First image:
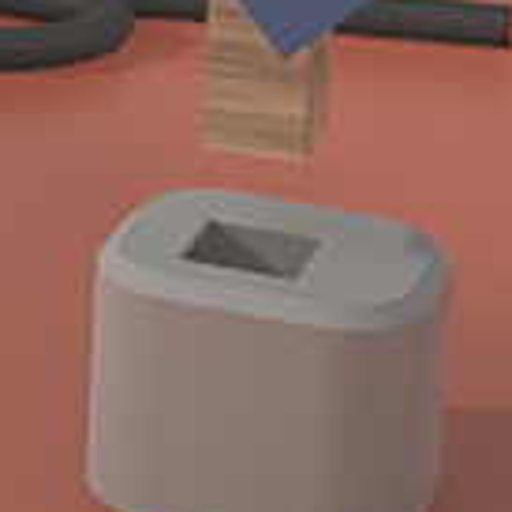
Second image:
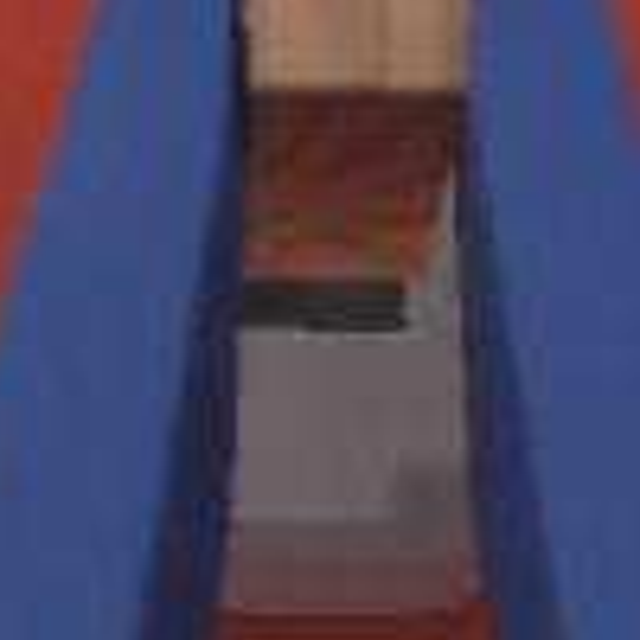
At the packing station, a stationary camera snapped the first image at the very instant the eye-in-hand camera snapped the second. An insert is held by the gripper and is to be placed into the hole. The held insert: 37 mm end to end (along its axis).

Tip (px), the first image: (264, 138)
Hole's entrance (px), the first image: (252, 247)
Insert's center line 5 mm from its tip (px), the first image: (267, 89)
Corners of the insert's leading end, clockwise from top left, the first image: (226, 116), (326, 130), (303, 162), (200, 147)
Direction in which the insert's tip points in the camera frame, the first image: [-0.01, 0.97, 0.25]
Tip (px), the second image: (333, 189)
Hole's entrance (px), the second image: (311, 232)
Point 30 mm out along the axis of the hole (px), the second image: (305, 92)
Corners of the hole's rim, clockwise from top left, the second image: (218, 135), (410, 138), (407, 331), (210, 328)
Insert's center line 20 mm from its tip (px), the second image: (347, 86)
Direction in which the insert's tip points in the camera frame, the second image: [-0.08, 0.42, 0.90]
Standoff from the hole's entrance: 10.9 mm
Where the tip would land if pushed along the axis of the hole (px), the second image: (334, 235)
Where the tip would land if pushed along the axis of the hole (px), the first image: (258, 242)
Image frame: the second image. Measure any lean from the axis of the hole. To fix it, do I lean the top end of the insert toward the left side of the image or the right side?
Left side
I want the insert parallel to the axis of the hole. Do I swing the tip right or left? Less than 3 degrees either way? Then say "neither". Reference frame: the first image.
neither
